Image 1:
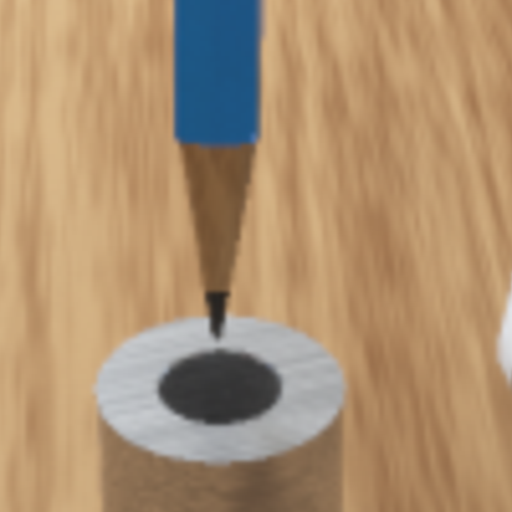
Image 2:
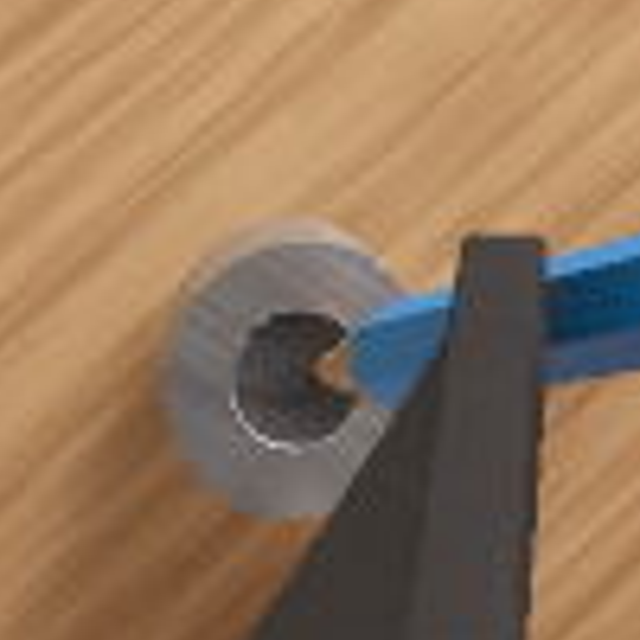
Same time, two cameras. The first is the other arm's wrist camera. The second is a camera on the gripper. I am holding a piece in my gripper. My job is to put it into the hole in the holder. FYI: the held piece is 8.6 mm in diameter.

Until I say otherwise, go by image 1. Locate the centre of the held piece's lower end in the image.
(216, 338)

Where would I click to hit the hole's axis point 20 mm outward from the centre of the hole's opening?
(217, 208)

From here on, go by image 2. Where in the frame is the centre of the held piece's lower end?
(311, 374)

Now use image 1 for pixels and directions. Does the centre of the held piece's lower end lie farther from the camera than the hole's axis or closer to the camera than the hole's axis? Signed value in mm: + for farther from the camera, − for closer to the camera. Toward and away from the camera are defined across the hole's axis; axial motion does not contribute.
+1

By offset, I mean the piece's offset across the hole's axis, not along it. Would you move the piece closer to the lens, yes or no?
Yes

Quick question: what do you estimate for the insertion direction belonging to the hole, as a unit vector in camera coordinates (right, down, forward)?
[0.00, 0.81, 0.59]

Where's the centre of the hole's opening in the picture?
(220, 386)

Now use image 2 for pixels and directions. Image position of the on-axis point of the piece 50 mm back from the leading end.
(564, 318)

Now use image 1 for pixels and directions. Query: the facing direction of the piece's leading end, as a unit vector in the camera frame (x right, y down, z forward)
[-0.01, 0.96, 0.27]

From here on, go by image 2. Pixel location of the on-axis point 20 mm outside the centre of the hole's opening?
(313, 416)

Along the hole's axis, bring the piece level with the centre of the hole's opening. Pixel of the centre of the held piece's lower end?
(308, 366)

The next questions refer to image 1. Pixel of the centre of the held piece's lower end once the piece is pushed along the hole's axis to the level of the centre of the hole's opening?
(217, 378)

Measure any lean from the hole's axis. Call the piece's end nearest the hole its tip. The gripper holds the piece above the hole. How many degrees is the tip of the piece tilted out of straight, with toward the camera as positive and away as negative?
+20.5°

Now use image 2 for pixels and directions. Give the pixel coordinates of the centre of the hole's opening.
(298, 378)
